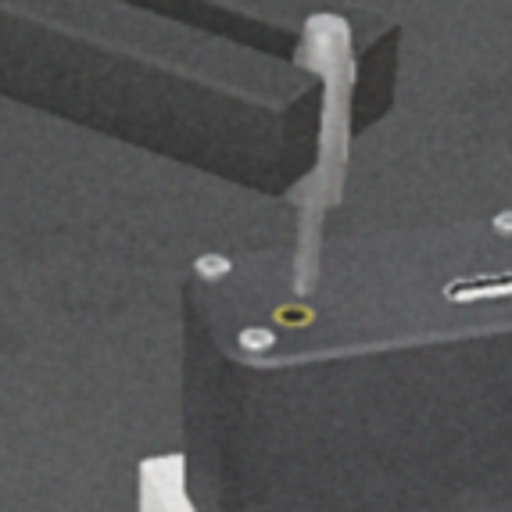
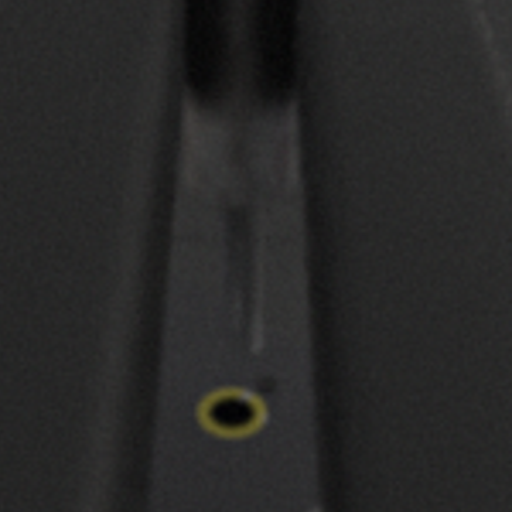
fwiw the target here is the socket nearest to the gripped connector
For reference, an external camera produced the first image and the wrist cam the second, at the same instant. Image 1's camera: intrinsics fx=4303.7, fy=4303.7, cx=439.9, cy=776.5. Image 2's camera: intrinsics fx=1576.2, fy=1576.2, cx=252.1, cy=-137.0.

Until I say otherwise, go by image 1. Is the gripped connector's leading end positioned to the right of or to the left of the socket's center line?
Right

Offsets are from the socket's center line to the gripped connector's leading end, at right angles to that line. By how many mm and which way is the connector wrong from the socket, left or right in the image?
2 mm right

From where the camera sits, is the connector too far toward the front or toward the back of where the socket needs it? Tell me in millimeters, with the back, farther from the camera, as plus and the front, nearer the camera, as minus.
-2 mm

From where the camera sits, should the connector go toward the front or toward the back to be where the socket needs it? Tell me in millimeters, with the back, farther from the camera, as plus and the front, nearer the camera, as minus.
+2 mm

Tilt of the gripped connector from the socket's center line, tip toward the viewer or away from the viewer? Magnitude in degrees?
Away, 0.6°

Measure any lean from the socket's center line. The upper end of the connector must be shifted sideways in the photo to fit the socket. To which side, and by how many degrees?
Left, 3.3°
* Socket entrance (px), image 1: [293, 315]
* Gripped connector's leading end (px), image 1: [303, 292]
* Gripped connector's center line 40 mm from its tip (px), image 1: [323, 69]
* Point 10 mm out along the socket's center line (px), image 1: [294, 261]
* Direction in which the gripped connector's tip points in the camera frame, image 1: [-0.09, 0.79, 0.61]
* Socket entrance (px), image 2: [232, 412]
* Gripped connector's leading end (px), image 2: [241, 349]
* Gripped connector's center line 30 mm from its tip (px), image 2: [240, 55]
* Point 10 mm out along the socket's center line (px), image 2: [233, 324]
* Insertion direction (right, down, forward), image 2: [-0.02, 0.93, 0.38]
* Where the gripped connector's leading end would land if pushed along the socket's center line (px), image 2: [240, 396]
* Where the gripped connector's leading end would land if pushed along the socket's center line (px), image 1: [303, 321]
